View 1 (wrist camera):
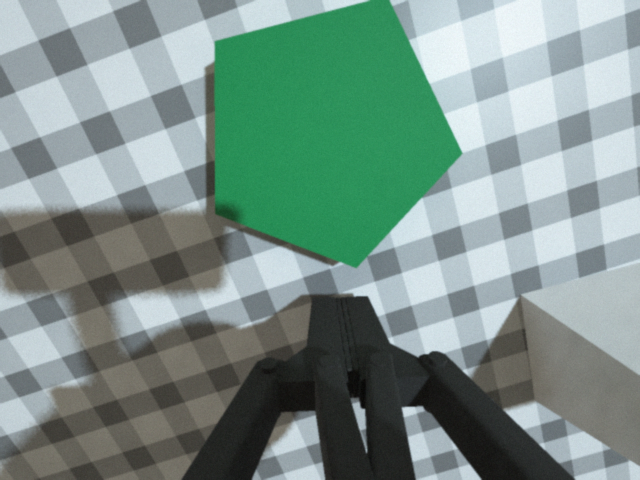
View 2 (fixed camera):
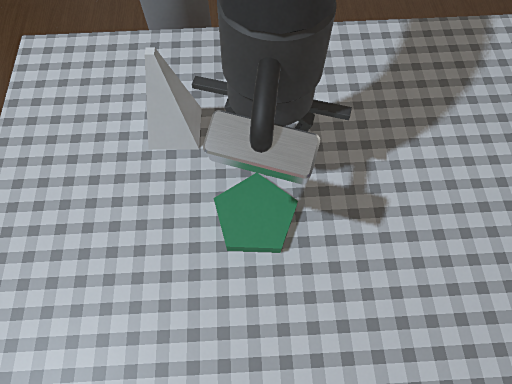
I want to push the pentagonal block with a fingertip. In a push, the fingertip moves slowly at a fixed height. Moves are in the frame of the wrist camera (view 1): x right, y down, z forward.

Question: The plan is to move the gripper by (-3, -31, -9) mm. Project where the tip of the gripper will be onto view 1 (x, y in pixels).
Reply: (334, 222)

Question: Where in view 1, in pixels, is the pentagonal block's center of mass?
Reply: (326, 142)

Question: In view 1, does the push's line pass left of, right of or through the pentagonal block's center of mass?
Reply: Through it

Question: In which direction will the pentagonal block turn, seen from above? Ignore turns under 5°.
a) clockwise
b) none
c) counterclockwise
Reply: b

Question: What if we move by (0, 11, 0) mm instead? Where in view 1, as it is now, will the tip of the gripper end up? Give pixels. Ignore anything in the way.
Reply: (340, 337)

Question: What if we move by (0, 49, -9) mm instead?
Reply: (341, 460)
